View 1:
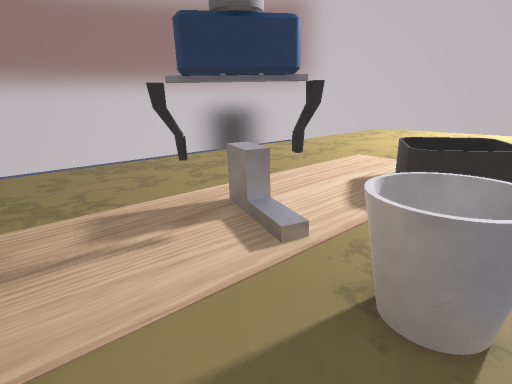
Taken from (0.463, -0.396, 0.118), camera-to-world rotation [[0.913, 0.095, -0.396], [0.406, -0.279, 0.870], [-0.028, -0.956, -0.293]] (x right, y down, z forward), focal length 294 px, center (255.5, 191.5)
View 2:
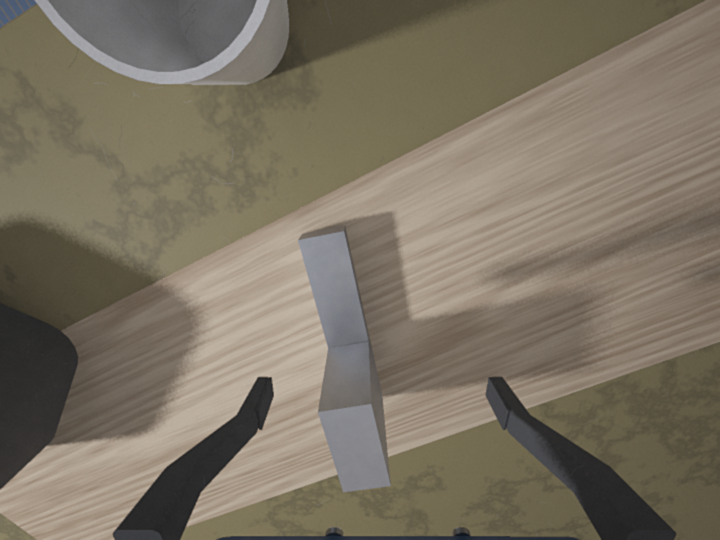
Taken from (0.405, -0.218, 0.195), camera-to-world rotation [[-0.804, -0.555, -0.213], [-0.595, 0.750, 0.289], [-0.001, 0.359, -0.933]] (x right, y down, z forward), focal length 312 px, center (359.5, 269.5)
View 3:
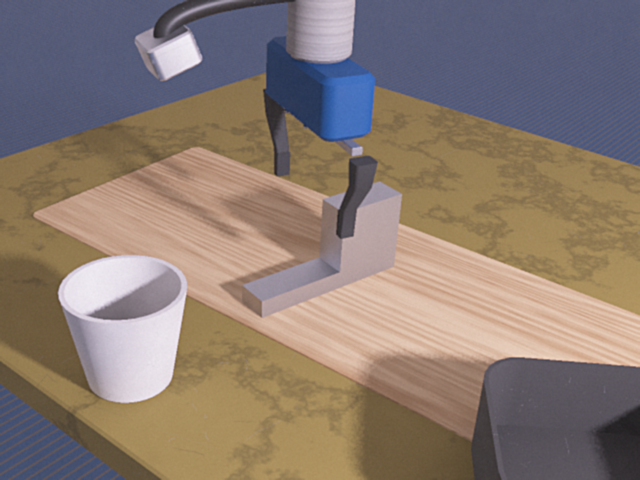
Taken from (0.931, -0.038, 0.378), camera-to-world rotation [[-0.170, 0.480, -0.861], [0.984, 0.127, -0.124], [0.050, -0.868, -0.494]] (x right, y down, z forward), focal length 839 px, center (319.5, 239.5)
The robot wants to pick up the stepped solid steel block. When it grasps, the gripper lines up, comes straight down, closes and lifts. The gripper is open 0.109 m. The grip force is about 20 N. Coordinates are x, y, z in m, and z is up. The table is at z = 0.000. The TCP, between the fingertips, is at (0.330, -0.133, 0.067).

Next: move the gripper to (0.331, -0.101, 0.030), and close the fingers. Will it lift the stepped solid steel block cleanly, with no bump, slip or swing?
Yes.

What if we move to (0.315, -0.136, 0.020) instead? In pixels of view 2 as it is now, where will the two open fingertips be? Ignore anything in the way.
(313, 343) and (479, 343)

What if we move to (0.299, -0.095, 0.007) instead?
(303, 382) and (449, 382)

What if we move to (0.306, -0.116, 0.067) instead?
(294, 427) and (495, 427)
